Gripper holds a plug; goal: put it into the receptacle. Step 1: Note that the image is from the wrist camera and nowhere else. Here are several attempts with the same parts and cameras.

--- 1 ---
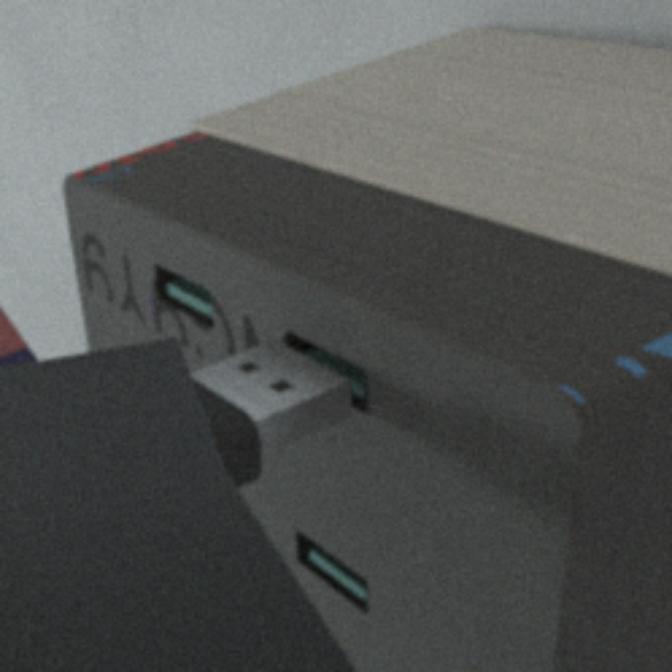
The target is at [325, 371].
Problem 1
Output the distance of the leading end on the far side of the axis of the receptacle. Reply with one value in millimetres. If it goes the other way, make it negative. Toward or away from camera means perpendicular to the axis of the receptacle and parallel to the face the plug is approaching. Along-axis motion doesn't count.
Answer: 0.0
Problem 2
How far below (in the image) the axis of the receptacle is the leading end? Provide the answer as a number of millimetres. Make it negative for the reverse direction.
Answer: 0.0
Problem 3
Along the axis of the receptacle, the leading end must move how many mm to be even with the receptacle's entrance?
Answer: 1.7 mm

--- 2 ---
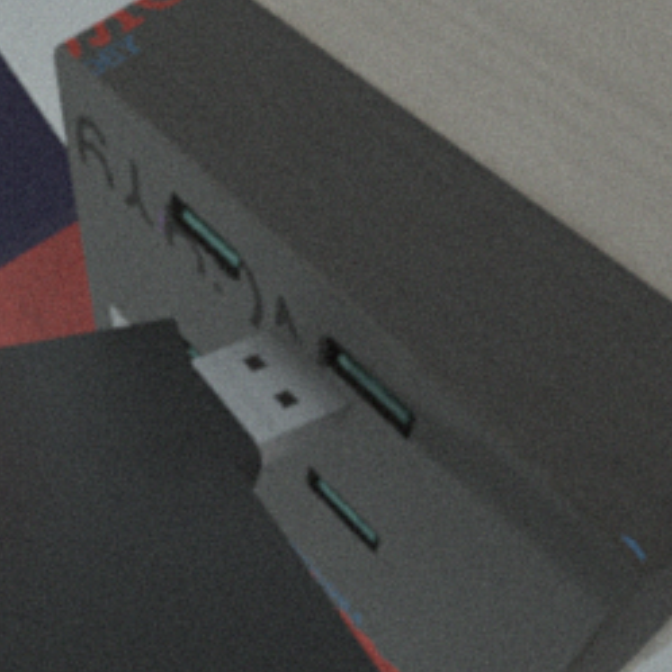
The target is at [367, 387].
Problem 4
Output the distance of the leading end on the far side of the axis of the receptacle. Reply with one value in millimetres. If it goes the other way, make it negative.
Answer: 1.9
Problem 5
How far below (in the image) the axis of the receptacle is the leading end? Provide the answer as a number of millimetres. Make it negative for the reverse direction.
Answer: -4.0
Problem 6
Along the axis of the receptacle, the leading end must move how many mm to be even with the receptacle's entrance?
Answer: 3.2 mm

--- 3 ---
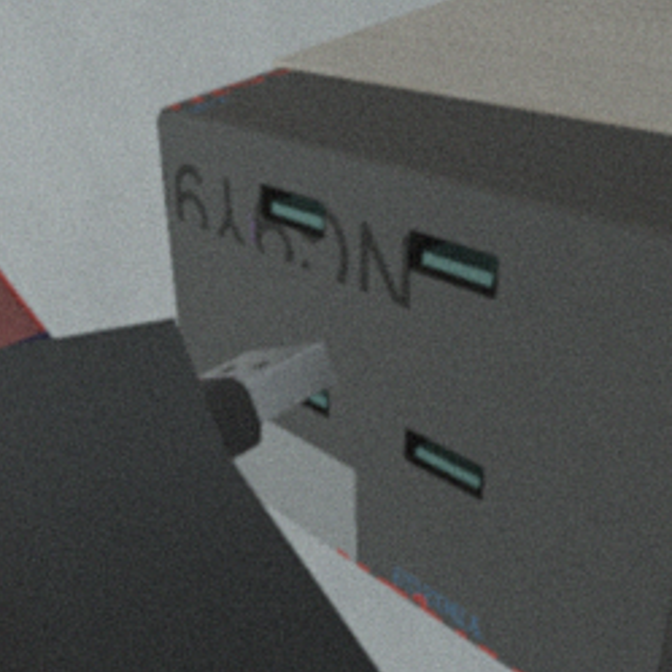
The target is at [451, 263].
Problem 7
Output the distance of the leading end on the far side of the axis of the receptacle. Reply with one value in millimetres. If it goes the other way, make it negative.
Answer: 1.7
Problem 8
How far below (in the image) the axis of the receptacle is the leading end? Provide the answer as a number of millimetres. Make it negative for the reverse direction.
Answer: 3.1
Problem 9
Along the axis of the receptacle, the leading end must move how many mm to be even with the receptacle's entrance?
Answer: 22.3 mm

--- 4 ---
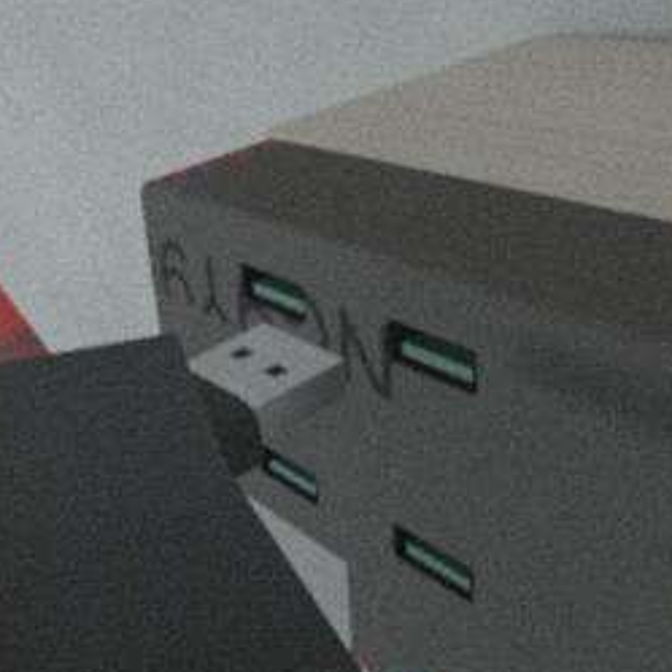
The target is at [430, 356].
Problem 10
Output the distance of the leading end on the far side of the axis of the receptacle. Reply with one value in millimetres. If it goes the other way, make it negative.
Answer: 2.4
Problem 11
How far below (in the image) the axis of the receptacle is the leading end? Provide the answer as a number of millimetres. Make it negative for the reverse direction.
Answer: -4.8
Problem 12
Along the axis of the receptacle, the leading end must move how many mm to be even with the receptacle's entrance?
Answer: 11.8 mm

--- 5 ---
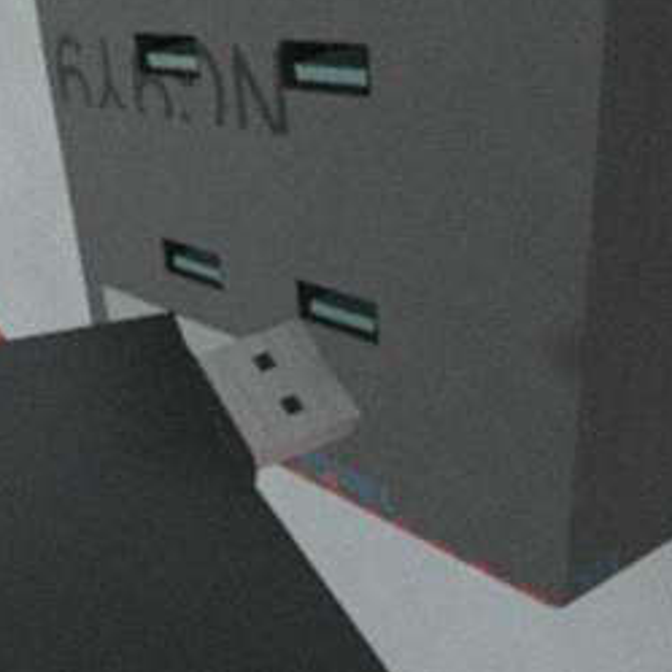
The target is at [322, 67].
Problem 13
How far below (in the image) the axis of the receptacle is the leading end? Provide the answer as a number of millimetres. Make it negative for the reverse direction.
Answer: 28.0
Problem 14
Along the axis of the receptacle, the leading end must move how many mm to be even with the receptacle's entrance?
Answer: 12.2 mm

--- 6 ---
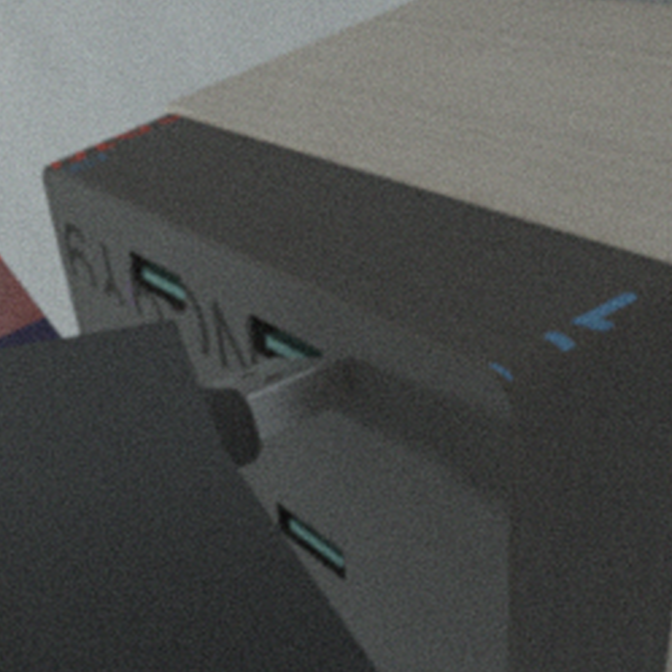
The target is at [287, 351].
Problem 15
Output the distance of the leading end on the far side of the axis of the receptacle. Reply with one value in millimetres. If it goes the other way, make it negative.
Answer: -4.1
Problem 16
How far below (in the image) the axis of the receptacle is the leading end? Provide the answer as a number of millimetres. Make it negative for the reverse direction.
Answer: 3.6
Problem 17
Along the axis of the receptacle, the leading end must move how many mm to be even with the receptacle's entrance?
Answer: 1.1 mm

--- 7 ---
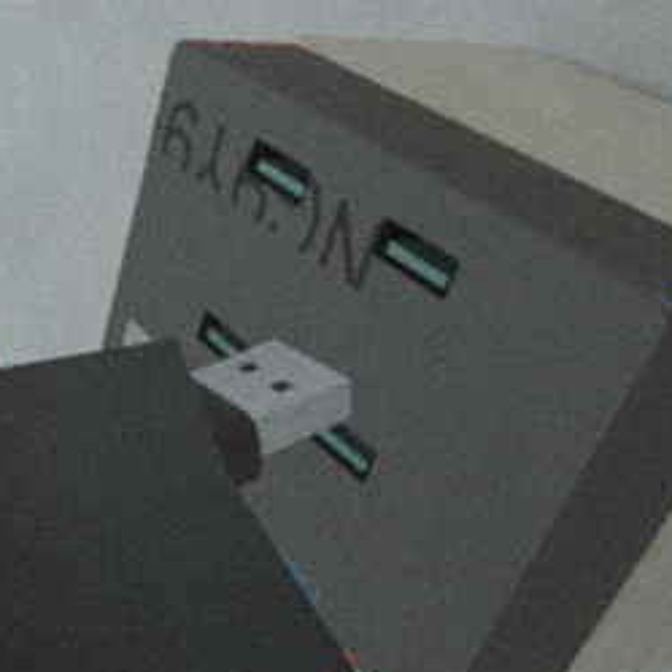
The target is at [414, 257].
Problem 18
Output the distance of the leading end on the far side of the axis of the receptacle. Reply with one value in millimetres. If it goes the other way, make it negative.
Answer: -8.1
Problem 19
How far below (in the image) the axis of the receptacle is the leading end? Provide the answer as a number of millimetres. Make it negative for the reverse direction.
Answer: 11.7
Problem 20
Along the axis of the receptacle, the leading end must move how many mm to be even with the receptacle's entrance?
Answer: 23.8 mm

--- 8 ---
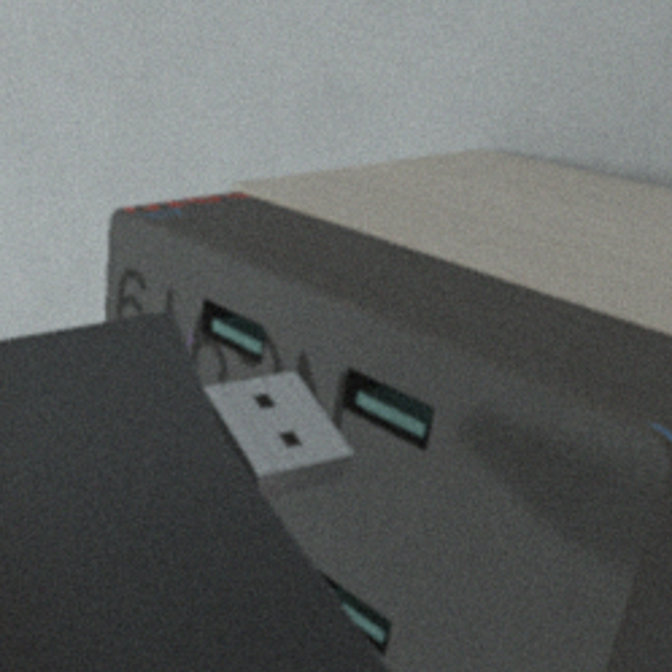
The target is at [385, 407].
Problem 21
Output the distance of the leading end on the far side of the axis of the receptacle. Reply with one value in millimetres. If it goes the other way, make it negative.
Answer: 0.1
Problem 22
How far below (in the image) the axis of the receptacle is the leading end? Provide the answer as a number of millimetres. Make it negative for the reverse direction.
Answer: 0.0
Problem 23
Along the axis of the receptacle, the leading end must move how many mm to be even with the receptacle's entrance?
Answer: 9.2 mm
